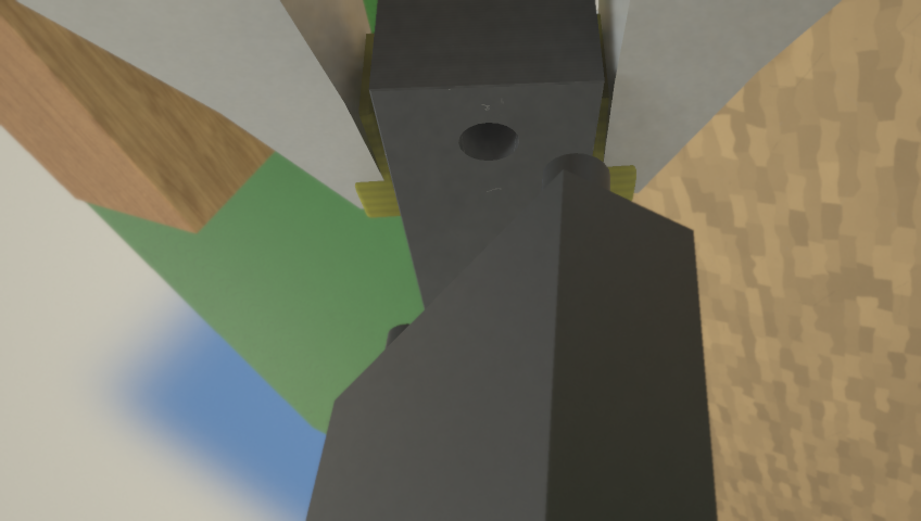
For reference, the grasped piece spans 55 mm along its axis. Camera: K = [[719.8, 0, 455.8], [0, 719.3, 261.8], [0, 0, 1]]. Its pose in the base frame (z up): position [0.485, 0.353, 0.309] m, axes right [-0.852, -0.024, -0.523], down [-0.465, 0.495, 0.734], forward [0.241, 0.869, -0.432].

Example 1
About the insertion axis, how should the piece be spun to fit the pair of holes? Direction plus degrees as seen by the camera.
CCW 30°
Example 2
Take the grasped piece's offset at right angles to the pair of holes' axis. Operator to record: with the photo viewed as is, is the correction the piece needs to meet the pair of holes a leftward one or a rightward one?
Rightward
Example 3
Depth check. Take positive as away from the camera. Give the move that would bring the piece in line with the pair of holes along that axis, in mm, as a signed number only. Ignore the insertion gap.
+16.2
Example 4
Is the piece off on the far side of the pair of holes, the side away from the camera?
No
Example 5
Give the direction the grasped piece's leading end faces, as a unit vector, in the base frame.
[0.41, 0.10, -0.91]
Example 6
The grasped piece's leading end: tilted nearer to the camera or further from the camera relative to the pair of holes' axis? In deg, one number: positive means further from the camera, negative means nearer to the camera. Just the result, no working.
7
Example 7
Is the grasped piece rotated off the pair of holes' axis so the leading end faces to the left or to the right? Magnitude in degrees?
Right, 6°
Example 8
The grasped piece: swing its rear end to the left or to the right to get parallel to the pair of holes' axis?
Right
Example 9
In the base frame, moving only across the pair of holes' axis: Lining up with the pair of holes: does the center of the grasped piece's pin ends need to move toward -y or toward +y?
+y
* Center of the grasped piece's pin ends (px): [479, 267]
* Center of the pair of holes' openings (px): [492, 226]
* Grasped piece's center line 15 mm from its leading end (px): [465, 376]
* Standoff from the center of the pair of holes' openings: 15.8 mm
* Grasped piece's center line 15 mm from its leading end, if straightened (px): [479, 383]
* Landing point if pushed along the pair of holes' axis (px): [479, 163]
